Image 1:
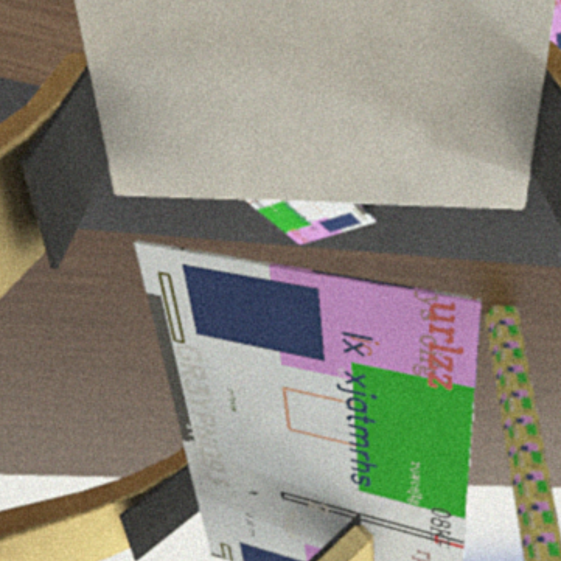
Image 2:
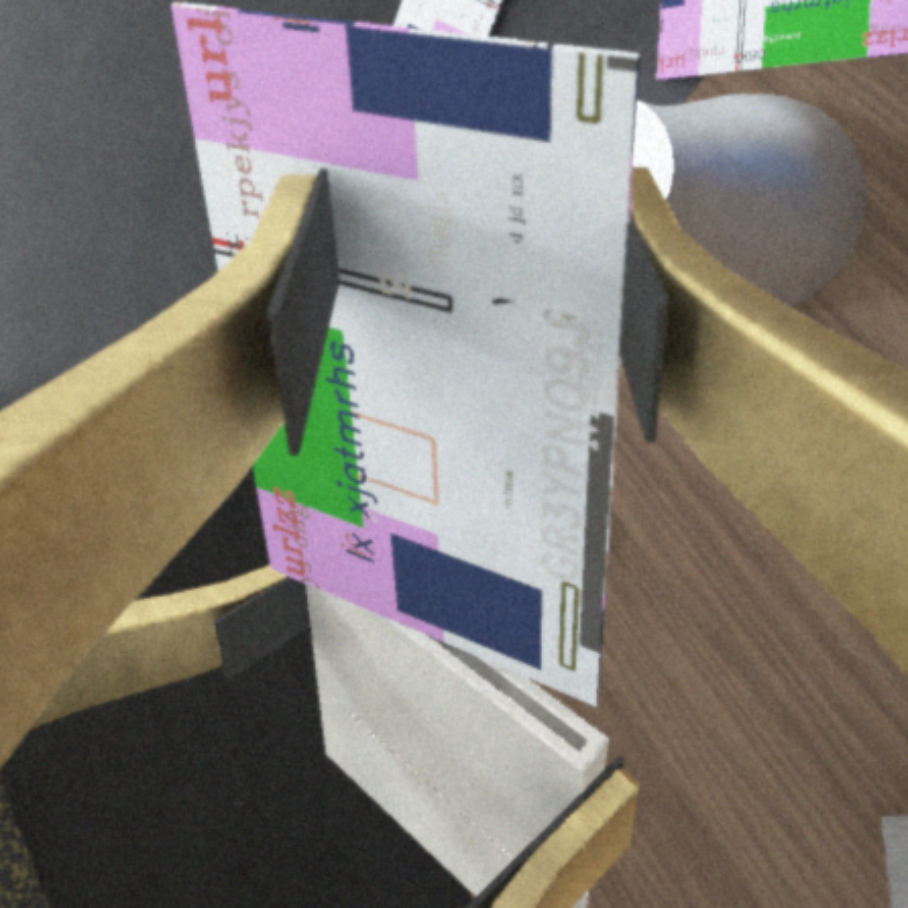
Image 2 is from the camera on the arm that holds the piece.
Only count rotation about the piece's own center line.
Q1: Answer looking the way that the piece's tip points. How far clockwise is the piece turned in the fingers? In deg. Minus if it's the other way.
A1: 29
